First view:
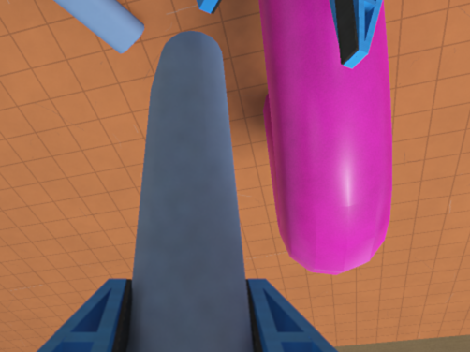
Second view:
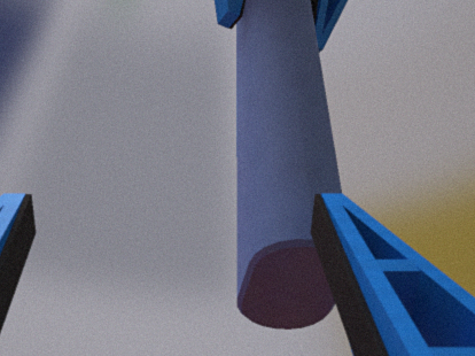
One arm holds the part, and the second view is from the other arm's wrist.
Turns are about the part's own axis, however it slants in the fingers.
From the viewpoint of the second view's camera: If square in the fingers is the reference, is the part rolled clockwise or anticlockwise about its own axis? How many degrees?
17.2° anticlockwise
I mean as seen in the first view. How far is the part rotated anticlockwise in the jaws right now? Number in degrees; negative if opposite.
-17.2
